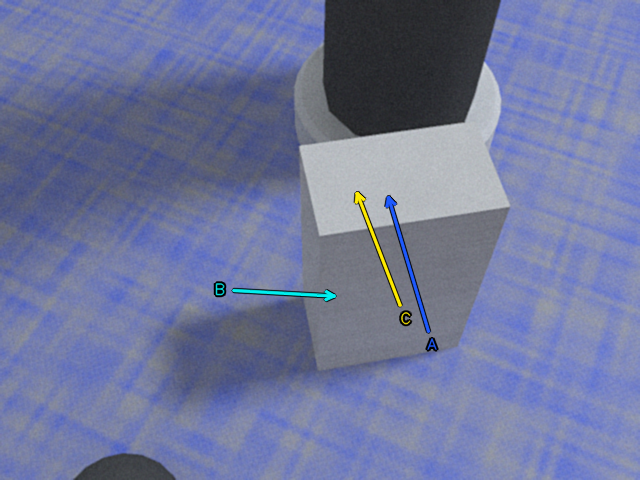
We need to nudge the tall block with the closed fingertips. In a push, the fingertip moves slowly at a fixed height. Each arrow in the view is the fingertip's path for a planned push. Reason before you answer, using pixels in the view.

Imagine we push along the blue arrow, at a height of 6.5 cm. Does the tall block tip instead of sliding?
Center of mass: (388, 259)
Path: (428, 331) to (388, 197)
The push is 6.5 cm up, and the edge of the base is 1.6 cm past the center of mass.
Tipping takes table friction over about 0.2, and most tables have more.
Answer: Yes
